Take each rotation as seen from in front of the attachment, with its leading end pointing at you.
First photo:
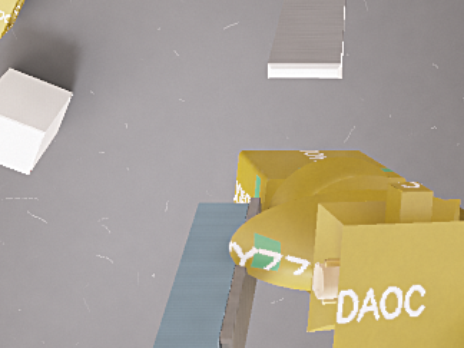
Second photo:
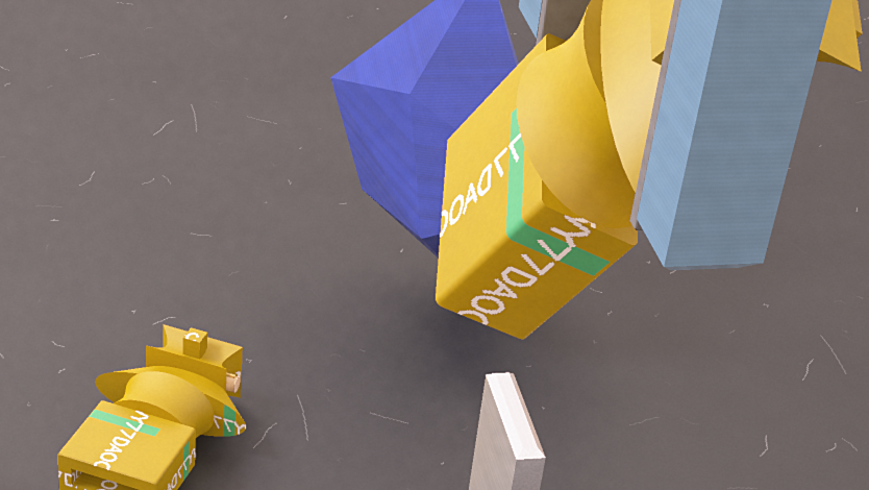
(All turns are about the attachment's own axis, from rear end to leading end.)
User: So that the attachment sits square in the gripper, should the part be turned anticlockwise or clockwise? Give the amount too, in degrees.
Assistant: clockwise, 5 degrees

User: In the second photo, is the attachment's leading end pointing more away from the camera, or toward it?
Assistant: away

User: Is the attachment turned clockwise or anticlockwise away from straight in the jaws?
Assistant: anticlockwise

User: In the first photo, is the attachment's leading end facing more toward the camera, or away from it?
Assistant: away
